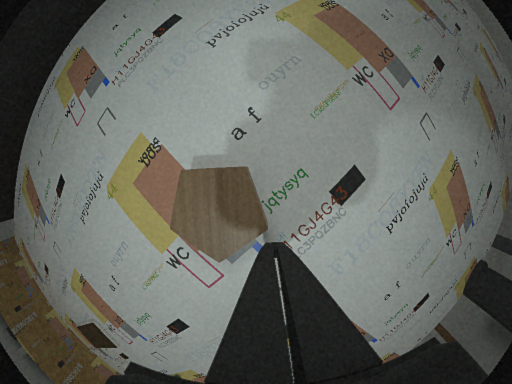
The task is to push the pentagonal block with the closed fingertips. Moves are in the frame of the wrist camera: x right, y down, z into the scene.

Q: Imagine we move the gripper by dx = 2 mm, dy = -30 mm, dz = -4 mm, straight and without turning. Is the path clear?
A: No.

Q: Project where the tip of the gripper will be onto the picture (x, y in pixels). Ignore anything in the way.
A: (276, 211)
